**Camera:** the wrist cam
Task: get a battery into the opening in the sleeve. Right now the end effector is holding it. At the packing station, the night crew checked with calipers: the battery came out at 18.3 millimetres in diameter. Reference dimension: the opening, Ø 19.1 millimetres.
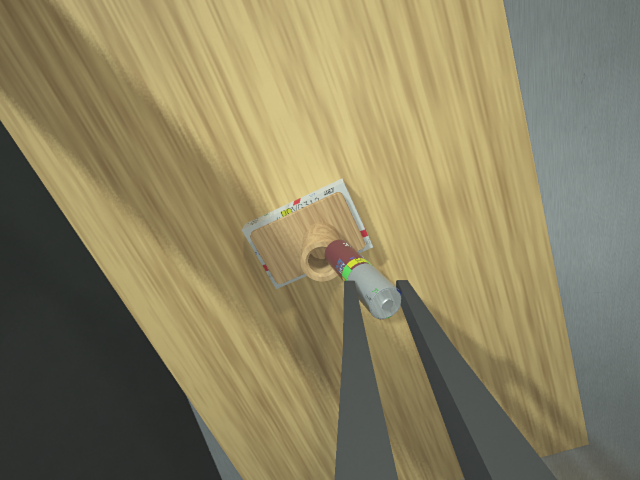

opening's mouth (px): [322, 262]
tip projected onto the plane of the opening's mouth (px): [337, 247]
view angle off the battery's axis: 33°
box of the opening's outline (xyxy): [307, 249, 336, 274]
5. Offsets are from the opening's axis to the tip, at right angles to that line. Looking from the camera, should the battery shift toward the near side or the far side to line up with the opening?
Far side
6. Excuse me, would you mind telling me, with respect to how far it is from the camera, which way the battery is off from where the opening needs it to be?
Too near the camera
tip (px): [337, 252]
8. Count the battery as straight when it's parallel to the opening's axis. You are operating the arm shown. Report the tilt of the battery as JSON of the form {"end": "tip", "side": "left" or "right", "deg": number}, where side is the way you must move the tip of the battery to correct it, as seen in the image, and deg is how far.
{"end": "tip", "side": "right", "deg": 19}
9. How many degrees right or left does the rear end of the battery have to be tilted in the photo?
19° left.
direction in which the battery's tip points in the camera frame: [-0.33, -0.36, 0.87]
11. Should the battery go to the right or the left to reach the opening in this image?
The left
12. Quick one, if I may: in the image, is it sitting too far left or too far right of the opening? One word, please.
right
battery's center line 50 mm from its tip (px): [372, 289]
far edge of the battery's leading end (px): [338, 265]
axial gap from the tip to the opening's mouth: 8.0 mm
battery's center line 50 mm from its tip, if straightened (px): [342, 289]
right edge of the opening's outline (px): [336, 261]
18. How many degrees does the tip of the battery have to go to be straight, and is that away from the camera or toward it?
3°, away from the camera
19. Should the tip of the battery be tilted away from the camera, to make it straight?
Yes
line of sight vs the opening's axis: 24°
